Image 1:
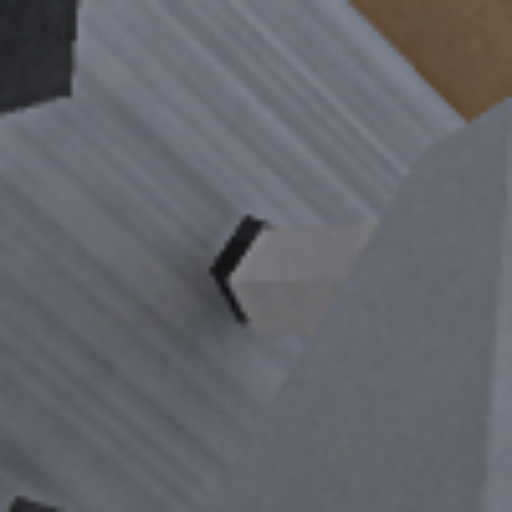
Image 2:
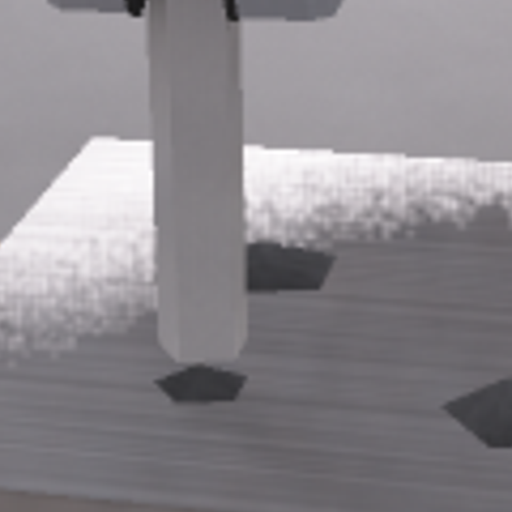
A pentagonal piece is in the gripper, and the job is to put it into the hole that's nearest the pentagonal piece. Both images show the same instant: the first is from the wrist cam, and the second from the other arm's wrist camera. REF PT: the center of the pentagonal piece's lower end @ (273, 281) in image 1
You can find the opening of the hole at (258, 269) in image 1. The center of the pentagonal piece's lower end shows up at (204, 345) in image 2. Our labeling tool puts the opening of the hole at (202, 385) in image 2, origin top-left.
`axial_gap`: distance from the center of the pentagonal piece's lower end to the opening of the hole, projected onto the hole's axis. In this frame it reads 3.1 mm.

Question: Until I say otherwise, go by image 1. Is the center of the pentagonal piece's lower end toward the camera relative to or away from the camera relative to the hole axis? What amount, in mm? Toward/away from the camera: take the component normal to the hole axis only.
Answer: toward, 0.6 mm
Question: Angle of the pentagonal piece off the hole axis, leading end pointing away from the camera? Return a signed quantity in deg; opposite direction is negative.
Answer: 0
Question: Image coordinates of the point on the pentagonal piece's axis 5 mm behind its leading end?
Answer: (311, 281)
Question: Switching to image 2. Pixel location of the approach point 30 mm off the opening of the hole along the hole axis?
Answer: (194, 38)
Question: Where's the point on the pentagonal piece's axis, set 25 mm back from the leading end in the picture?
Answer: (195, 57)
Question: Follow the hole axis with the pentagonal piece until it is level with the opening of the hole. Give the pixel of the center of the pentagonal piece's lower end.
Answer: (204, 379)
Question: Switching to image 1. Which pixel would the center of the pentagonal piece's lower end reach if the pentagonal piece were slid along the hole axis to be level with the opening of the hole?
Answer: (250, 282)
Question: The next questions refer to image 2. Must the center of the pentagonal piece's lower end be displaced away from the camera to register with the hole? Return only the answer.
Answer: no
